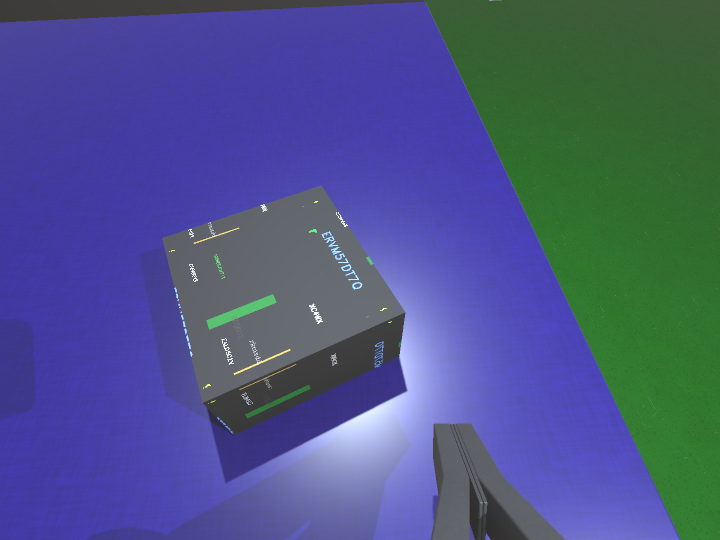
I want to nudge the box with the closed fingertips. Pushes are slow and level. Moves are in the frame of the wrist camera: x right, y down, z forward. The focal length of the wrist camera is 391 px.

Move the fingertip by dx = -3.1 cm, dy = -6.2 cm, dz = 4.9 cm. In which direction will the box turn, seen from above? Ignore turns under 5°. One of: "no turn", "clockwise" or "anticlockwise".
anticlockwise

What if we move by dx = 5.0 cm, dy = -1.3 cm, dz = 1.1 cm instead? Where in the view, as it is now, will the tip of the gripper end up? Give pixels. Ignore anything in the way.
(575, 393)

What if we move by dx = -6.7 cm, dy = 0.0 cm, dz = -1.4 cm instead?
(256, 459)

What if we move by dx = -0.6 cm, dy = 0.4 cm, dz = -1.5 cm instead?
(444, 473)

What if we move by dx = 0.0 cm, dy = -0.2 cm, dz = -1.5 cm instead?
(463, 456)
